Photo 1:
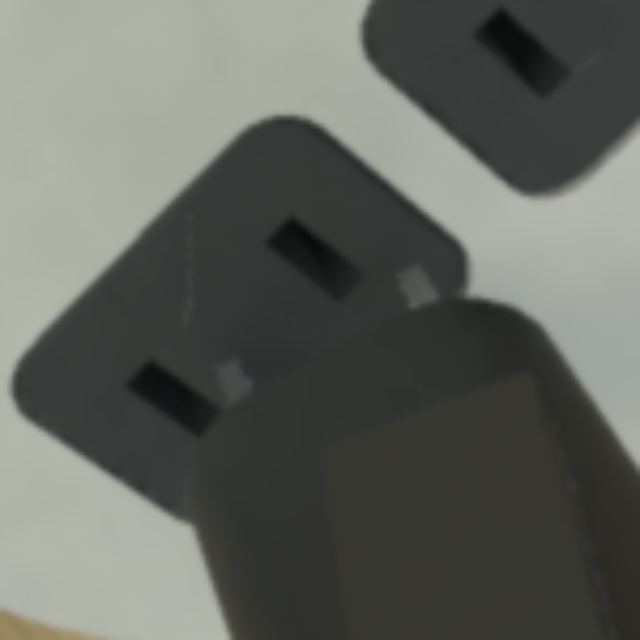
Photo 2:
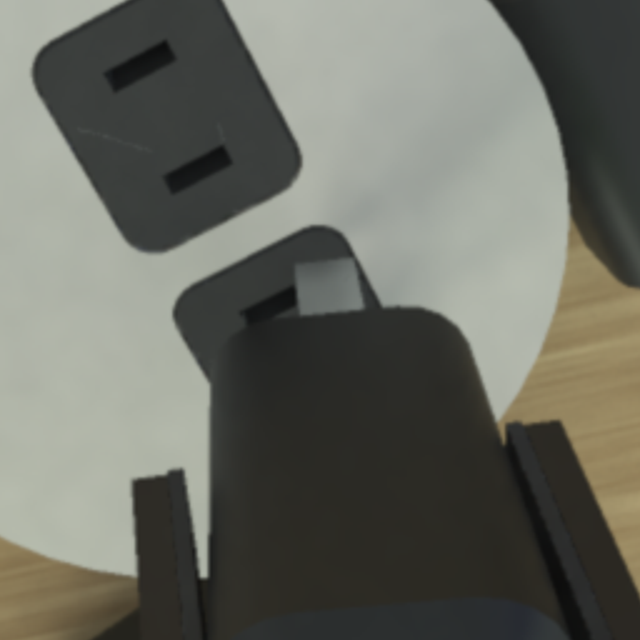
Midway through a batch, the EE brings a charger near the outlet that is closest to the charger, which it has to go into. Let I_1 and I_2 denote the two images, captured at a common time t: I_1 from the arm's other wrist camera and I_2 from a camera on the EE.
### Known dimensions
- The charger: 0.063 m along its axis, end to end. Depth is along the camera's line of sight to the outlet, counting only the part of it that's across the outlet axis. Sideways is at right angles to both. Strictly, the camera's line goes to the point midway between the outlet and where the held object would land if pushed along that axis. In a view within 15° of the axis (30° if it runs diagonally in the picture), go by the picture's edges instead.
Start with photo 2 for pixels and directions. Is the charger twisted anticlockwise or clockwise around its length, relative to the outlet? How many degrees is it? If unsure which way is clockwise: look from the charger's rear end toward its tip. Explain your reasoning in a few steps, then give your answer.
Across its tip, its midline runs from (300, 321) to (358, 314)
Matched to the outlet, that would run from (303, 329) to (355, 306)
So it's rolled about 20° clockwise
=> 20 degrees clockwise
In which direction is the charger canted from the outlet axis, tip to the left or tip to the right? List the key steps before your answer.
Tip at (329, 318)
30 mm back along its center line: (354, 478)
If it were straight, that would be at (388, 463)
The difference has a component of 37.0 px to the left
At about 11.35 px/mm, that's 37.0 / 11.35 = 3.3 mm
Its rear end leans asin(3.3 / 30) = 6° that way, so its tip points to the right
=> right
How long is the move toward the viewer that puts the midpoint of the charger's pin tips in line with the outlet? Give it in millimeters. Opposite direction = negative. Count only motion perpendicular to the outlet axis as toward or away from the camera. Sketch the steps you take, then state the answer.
Photo 2: tip at (329, 318), outlet at (298, 351)
Photo 1: tip at (335, 351), outlet at (245, 330)
Let g be the gap along the axis, d the offset away from photo 2's camera, and s the offset to the right in photo 2
s ≈ 4.4 mm
In photo 2 it looks -2.4 mm out along the axis: 0.47 g + 0.88 d - 0.03 s = -2.4
In photo 1 it looks 4.4 mm across the axis (right is positive): -0.97 d + 0.24 s = 4.4
Solving: g = 1.6 mm, d = -3.4 mm
=> -3.4
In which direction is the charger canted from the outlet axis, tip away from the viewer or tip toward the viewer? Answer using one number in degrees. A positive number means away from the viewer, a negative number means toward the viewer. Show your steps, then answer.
Tip at (329, 318)
30 mm back along its center line: (354, 478)
If it were straight, that would be at (388, 463)
The difference has a component of 3.8 px away from the viewer
At about 9.64 px/mm, that's 3.8 / 9.64 = 0.4 mm
Its rear end leans asin(0.4 / 30) = 1° that way, so its tip points toward the viewer
=> -1
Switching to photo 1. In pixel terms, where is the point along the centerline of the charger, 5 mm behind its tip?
(354, 390)
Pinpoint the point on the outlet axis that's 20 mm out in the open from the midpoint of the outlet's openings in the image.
(345, 520)
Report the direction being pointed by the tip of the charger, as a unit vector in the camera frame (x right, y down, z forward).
[-0.20, -0.42, 0.88]
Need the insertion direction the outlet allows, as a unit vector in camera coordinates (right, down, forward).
[-0.28, -0.48, 0.83]
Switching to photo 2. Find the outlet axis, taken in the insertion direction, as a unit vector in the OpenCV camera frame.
[-0.07, -0.36, 0.93]
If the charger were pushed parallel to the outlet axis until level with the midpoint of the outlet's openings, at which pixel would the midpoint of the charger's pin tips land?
(326, 311)
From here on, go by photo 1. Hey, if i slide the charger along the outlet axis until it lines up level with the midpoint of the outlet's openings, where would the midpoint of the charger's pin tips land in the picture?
(327, 337)
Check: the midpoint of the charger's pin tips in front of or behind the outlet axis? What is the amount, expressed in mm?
3.6 mm behind
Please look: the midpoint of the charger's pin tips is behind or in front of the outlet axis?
behind
